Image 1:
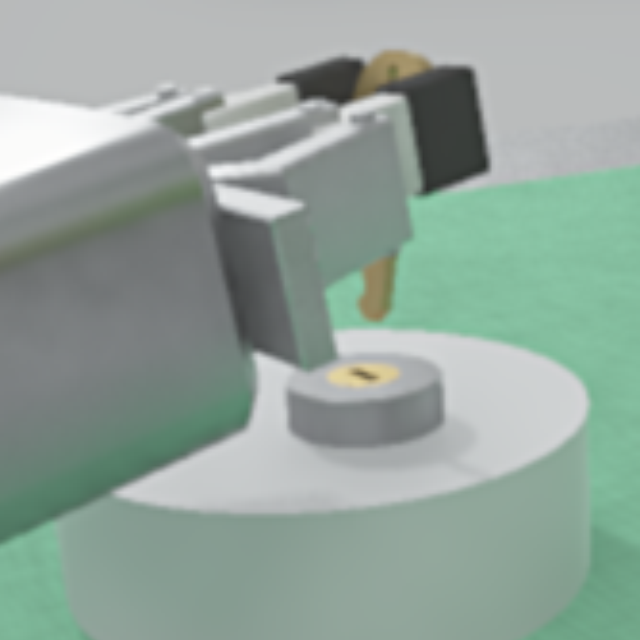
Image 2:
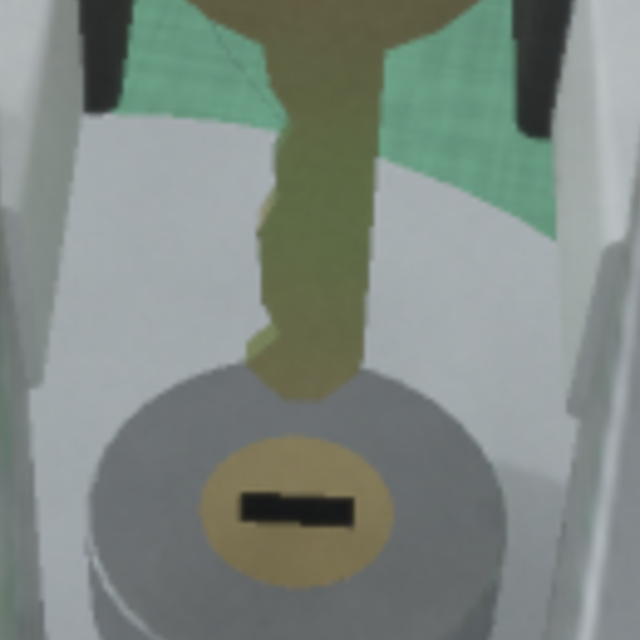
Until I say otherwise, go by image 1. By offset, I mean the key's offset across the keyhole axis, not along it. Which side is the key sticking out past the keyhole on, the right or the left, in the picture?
right
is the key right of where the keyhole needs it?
yes
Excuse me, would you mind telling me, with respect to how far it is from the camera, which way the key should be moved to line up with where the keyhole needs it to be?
Nearer the camera
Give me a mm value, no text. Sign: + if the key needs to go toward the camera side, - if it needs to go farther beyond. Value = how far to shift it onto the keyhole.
2
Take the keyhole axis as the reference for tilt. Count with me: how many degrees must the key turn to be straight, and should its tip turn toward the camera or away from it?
6.3 degrees, away from the camera.
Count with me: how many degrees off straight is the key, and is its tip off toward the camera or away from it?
6.3 degrees, toward the camera.
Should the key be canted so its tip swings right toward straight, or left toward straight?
Right
